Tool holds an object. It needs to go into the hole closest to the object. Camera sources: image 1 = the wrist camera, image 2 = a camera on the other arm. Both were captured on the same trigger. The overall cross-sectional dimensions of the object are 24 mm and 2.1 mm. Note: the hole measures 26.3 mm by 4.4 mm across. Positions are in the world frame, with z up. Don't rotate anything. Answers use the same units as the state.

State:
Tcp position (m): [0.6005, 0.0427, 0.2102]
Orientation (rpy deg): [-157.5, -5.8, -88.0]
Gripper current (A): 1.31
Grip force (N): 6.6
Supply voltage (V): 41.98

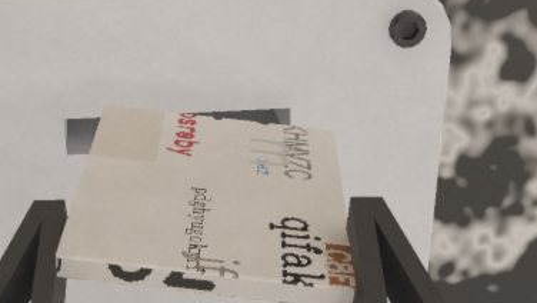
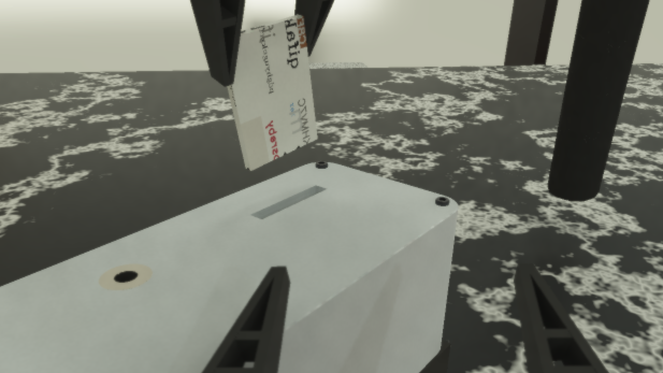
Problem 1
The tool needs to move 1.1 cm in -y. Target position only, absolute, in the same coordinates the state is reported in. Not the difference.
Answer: [0.6005, 0.0317, 0.2102]
